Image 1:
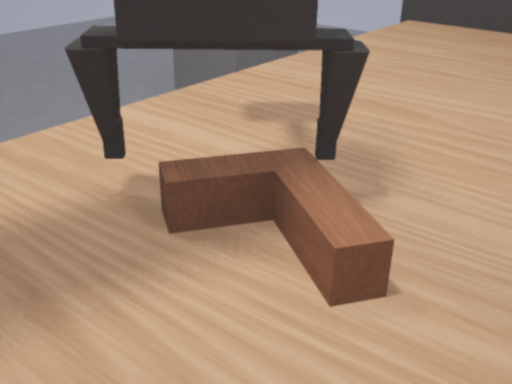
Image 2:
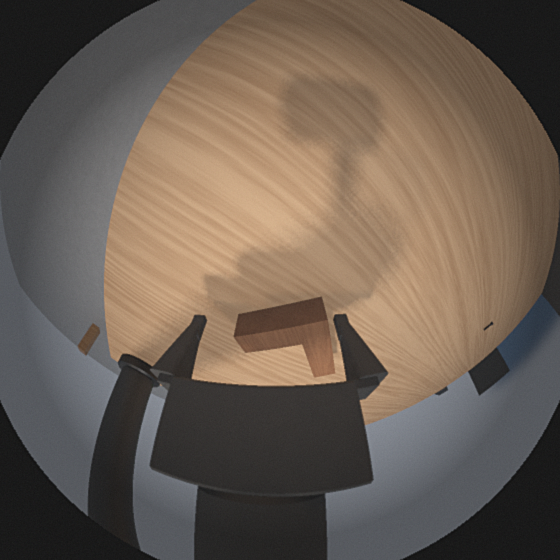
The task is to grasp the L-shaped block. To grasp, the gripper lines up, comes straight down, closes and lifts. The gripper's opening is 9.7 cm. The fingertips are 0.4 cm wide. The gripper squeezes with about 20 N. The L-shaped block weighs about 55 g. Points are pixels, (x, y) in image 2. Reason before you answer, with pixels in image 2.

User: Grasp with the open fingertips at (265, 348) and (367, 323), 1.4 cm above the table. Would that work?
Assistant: Way in: clear.
The fingers overlap it by 1.2 cm from their tips.
Width at the pads: 2.3 cm
Once gripped, the pads press on it head-on.
Weight: about 55 g
Center of mass: (302, 339), 1.2 cm horizontally from the middle of where it's gripped
The pads can hold that.
Answer: Yes
